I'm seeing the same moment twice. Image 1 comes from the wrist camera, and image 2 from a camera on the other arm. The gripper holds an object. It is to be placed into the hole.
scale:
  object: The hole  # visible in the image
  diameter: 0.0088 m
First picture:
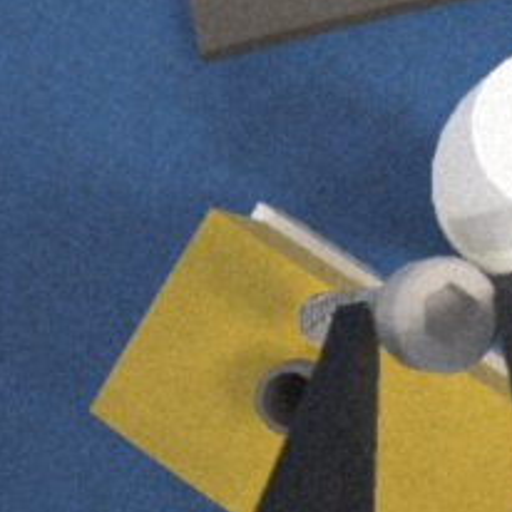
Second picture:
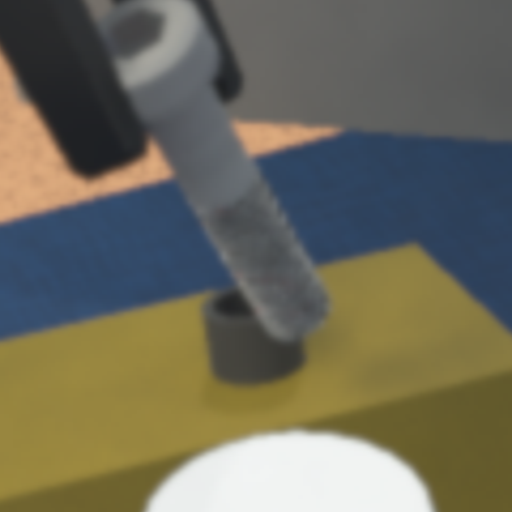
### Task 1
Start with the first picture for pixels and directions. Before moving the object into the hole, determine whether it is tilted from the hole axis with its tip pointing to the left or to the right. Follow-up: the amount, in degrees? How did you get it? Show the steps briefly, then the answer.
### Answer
Tip at (322, 319)
30 mm back along its center line: (401, 316)
If it were straight, that would be at (278, 332)
The difference has a component of 119.4 px to the right
At about 8.53 px/mm, that's 119.4 / 8.53 = 14.0 mm
Its back end leans asin(14.0 / 30) = 28° that way, so its tip points to the left
=> Left, 28 deg
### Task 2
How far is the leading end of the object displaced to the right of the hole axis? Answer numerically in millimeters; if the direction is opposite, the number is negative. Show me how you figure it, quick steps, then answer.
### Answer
Tip at (322, 319), hole at (290, 399)
Gap along the axis ≈ 3.4 mm
Pushed straight in, it lands at (325, 317)
Its miss has a component of 35.8 px to the right
Scale that way ≈ 6.47 px/mm
Offset = 35.8 / 6.47 = 5.5 mm
=> +5.5
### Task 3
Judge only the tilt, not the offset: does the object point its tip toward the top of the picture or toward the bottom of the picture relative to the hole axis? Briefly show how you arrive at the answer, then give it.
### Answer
Tip at (322, 319)
30 mm back along its center line: (401, 316)
If it were straight, that would be at (278, 332)
The difference has a component of 15.1 px toward the top of the picture
At about 8.58 px/mm, that's 15.1 / 8.58 = 1.8 mm
Its back end leans asin(1.8 / 30) = 3° that way, so its tip points toward the bottom of the picture
=> Down
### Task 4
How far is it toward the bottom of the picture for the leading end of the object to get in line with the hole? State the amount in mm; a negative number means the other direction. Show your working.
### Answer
Tip at (322, 319), hole at (290, 399)
Gap along the axis ≈ 3.4 mm
Pushed straight in, it lands at (325, 317)
Its miss has a component of 82.9 px toward the top of the picture
Scale that way ≈ 6.51 px/mm
Offset = 82.9 / 6.51 = 12.7 mm
=> +12.7
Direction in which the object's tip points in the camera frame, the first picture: [-0.41, 0.17, 0.89]
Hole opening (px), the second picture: (249, 301)
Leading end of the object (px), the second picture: (298, 313)
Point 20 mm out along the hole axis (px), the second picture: (226, 139)
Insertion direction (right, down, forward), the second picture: [0.11, 0.89, 0.43]
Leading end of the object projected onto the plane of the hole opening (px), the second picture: (302, 341)
